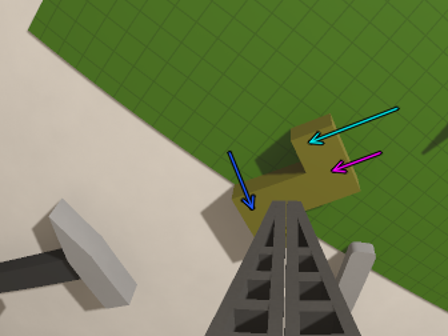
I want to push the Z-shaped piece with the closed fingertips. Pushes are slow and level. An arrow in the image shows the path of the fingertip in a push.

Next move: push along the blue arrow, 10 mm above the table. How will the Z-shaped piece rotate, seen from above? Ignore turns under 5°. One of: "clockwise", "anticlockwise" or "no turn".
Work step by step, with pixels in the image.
The push goes from (229, 152) to (252, 207).
In the image, it goes mostly down.
The center of mass is at (295, 188).
The push's line passes left of the center of mass.
Pushing down, left of the center of mass, turns it counterclockwise.
Answer: anticlockwise
